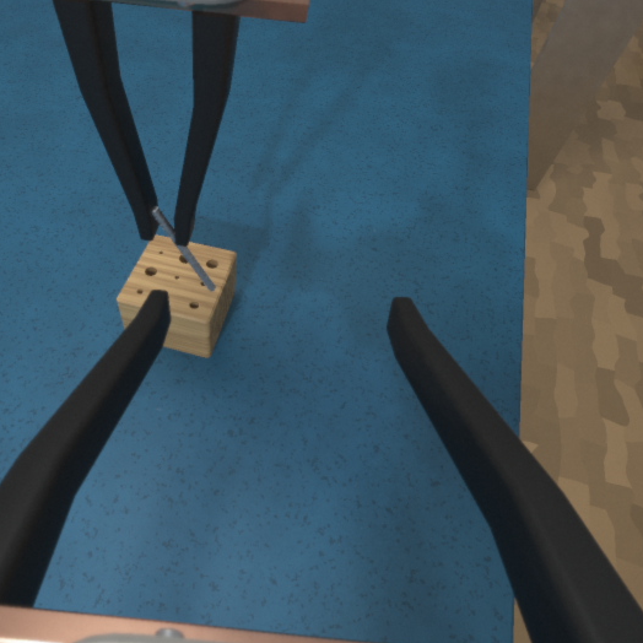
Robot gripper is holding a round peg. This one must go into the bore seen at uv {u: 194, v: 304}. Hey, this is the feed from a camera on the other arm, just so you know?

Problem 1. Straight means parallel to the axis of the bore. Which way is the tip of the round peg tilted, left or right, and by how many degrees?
Right, 27 degrees
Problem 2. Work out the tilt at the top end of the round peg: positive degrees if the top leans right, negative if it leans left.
-27°
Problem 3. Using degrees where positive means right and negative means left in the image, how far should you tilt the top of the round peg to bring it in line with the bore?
27°
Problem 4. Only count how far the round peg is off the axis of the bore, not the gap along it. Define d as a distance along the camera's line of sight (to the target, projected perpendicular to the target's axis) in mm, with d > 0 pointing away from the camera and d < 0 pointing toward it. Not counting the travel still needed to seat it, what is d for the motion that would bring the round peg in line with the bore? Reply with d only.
2.7
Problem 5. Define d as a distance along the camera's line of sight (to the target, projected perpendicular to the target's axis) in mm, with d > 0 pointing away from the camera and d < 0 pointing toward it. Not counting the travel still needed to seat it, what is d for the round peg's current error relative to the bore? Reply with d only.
-2.7
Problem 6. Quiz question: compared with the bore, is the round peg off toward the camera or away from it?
Toward it
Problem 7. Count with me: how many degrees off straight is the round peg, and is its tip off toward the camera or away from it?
5 degrees, toward the camera.
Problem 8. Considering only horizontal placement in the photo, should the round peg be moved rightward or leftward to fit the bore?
It should be moved leftward.
